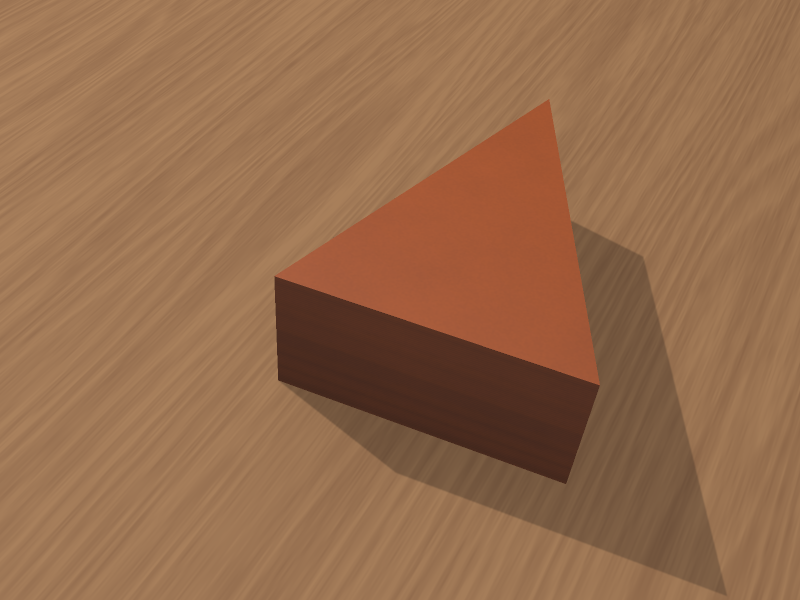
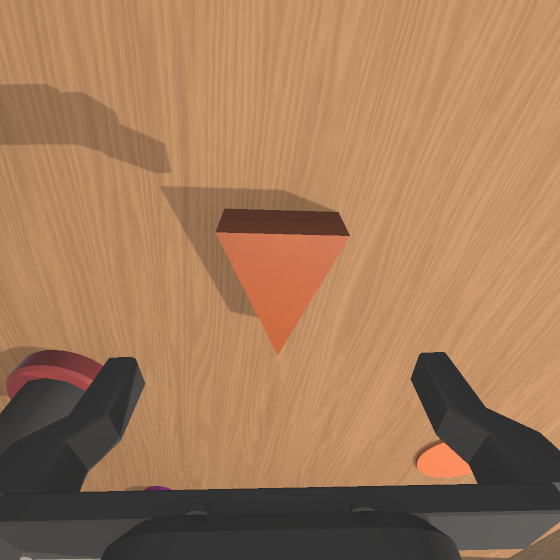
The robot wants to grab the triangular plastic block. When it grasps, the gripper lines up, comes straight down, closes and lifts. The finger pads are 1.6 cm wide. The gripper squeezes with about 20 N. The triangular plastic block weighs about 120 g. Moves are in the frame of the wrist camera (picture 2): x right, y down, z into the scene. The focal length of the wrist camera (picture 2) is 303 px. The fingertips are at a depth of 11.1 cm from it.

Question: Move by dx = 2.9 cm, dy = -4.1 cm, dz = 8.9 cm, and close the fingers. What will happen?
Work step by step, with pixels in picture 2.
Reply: Open fingertips: (246, 268) and (398, 266)
Their height above the table: 2.1 cm
Way in: a finger hits the triangular plastic block at (245, 291).
Answer: A finger hits the triangular plastic block on the way in.

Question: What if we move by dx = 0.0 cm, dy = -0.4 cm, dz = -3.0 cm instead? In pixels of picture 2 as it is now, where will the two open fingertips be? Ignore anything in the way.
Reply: (89, 392) and (463, 385)

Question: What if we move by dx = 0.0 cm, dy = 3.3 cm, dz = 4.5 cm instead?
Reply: (180, 410) and (376, 407)
